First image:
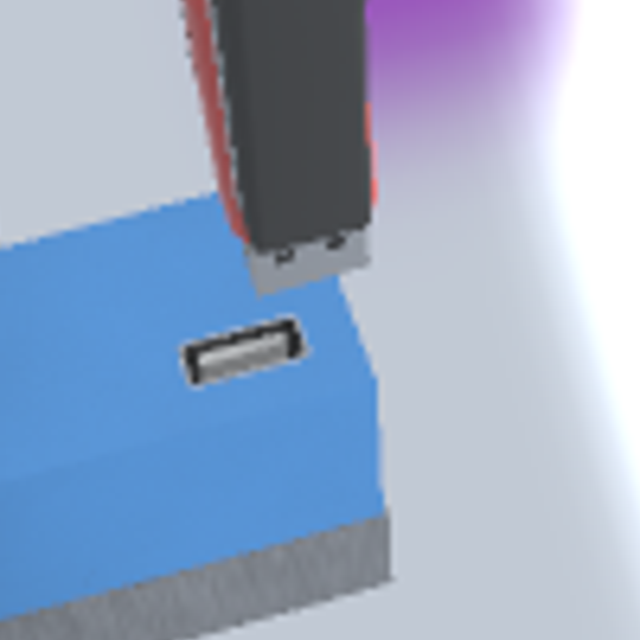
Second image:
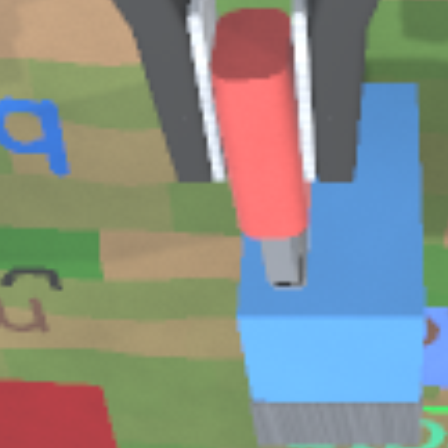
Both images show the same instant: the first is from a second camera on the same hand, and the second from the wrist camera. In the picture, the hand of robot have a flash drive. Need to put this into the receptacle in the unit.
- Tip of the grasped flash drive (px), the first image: (308, 265)
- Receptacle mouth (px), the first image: (243, 351)
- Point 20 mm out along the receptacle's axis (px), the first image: (225, 233)
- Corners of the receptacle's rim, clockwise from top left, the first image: (180, 347), (293, 317), (306, 354), (192, 385)
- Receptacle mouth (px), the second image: (289, 254)
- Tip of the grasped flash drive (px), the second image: (284, 252)
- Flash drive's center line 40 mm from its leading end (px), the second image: (253, 60)
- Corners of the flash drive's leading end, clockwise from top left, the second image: (272, 223), (300, 222), (297, 283), (267, 284)
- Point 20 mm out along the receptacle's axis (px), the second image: (282, 178)
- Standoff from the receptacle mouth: 11.5 mm
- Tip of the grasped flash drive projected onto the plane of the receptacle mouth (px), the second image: (288, 294)
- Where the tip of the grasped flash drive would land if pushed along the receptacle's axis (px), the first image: (314, 330)
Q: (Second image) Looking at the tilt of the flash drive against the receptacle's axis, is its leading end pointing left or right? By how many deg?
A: Right, 2 deg
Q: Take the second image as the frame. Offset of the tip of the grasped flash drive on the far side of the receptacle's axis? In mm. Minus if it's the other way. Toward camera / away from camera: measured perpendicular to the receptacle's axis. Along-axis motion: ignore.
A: -7.9
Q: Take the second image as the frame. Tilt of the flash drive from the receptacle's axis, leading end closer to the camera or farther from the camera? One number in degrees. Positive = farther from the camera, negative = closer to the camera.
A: -3
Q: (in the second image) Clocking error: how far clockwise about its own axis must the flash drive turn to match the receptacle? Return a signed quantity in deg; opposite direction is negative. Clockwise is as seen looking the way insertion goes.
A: 0
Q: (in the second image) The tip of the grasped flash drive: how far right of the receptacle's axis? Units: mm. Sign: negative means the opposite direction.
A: -0.9
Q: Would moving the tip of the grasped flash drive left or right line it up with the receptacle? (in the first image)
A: Left
